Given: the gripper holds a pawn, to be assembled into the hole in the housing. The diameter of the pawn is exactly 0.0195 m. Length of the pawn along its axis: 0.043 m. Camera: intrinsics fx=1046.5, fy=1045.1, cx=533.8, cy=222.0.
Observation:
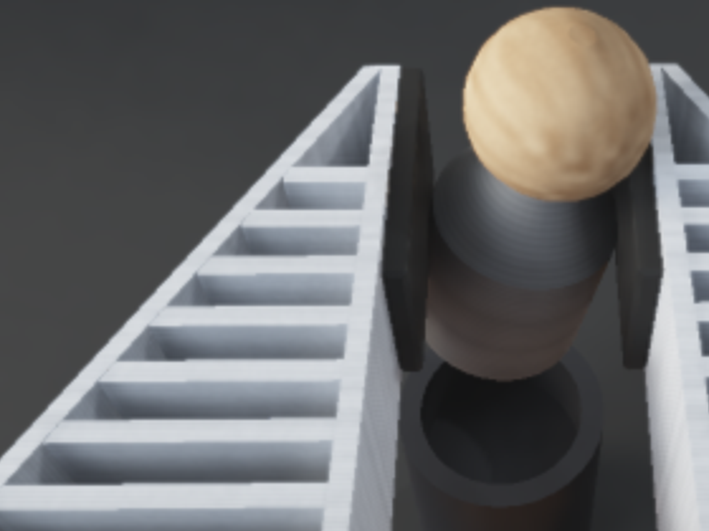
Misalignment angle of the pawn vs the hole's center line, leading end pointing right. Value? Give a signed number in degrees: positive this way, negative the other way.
-11.0

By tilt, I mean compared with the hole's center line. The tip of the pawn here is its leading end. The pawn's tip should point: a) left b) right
b

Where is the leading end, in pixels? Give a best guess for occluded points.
(496, 307)

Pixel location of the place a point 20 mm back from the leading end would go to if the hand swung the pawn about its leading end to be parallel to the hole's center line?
(491, 199)

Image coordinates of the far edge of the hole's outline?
(498, 339)

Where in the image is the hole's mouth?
(501, 408)

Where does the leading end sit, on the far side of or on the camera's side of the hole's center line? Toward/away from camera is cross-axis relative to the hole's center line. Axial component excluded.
Far side

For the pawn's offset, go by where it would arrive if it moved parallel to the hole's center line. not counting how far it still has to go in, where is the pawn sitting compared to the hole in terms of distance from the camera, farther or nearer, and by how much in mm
farther, 6 mm

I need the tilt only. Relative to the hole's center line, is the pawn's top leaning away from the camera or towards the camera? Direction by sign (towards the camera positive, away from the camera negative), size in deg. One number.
0.8

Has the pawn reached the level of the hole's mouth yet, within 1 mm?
No

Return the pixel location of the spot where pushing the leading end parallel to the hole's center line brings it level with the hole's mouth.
(499, 367)
